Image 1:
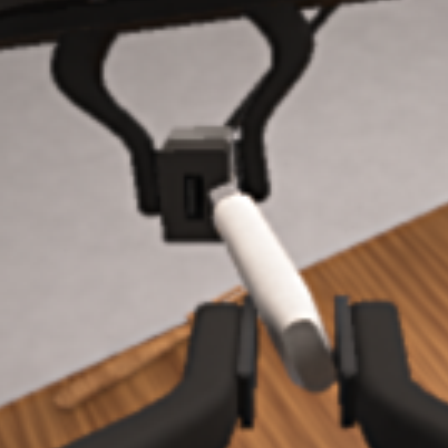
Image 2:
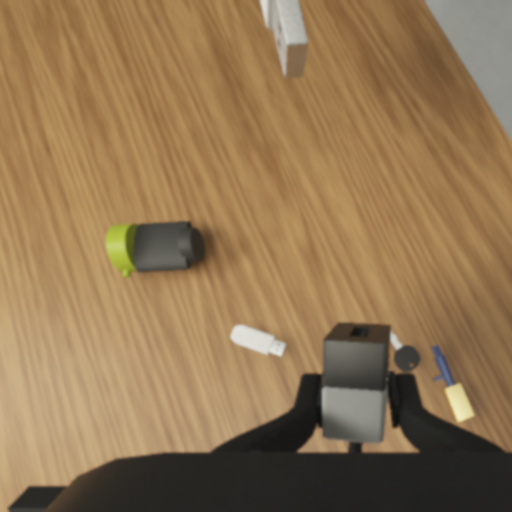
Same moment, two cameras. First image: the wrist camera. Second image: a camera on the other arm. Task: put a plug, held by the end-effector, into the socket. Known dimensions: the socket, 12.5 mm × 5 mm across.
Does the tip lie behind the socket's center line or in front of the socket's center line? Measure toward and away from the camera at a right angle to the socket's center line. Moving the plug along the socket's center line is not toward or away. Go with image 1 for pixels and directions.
In front
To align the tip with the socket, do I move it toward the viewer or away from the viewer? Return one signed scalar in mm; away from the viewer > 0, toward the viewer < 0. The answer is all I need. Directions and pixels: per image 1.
19
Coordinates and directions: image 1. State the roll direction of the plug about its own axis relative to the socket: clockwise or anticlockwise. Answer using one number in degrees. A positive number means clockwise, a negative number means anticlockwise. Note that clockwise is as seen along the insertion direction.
-21
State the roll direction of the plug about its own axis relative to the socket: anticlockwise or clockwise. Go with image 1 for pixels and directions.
Anticlockwise
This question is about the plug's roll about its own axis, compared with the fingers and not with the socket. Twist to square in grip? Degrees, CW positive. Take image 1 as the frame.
+20°
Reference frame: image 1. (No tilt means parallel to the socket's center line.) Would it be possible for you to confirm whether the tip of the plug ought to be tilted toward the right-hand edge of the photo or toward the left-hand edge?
It ought to be tilted toward the right-hand edge.
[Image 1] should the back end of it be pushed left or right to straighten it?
left
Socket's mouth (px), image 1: (193, 197)
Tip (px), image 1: (232, 214)
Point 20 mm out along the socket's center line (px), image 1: (184, 221)
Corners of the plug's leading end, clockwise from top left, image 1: (207, 192), (231, 181), (255, 236), (233, 246)
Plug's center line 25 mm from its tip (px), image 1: (264, 274)
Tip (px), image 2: (295, 62)
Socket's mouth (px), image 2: (360, 331)
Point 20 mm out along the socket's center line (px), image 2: (362, 262)
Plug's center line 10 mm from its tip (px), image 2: (284, 14)
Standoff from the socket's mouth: 64 mm
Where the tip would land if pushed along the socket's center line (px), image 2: (298, 342)
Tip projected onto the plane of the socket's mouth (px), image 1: (248, 137)
